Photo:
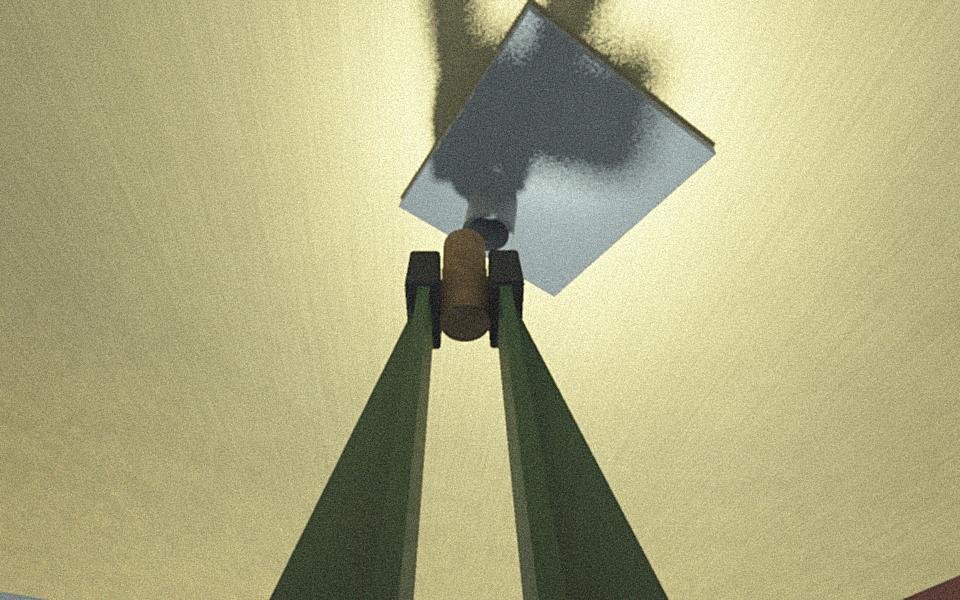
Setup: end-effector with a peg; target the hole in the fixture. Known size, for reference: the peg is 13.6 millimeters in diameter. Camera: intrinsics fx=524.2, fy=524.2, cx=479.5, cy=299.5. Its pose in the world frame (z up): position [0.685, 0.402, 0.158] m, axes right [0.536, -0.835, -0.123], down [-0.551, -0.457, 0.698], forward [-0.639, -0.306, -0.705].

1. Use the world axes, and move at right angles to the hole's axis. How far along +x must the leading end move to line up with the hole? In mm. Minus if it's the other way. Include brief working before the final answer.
Move right ≈ 6.7 mm, along [0.39, -0.92, 0.00]
Move farther from the camera ≈ -1.1 mm, along [-0.92, -0.39, 0.00]
x: 6.7 × 0.39 + -1.1 × -0.92 = 3.6 mm
So: 3.6
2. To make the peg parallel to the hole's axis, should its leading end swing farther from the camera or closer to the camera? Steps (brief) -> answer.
If it were straight, the peg would be seen about 40° from end-on
It's seen about 34° from end-on
Its tail end leans 40 - 34 = 6° closer to the camera, so its leading end points farther from the camera
So: Closer
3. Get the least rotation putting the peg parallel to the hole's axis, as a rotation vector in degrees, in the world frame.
[-5, -9, 0]
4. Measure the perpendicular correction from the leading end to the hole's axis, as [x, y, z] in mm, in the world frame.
[3.6, -5.8, 0.0]
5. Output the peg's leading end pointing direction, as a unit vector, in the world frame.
[-0.15, 0.08, -0.98]
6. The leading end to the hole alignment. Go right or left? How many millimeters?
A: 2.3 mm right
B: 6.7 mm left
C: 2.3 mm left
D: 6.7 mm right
D
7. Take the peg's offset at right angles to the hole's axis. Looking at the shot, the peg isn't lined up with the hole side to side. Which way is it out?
Left
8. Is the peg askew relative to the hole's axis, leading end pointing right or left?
Left
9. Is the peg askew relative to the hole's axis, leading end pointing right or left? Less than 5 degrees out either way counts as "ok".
Left
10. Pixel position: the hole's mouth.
(487, 234)
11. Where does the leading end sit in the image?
(464, 246)
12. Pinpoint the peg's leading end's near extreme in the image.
(467, 228)
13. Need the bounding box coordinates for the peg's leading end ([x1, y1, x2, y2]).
[443, 228, 485, 263]
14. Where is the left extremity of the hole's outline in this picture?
(466, 230)
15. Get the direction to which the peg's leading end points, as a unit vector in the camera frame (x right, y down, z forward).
[-0.03, -0.64, 0.77]
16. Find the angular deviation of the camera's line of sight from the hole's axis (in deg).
38
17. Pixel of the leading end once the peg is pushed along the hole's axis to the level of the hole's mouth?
(467, 232)
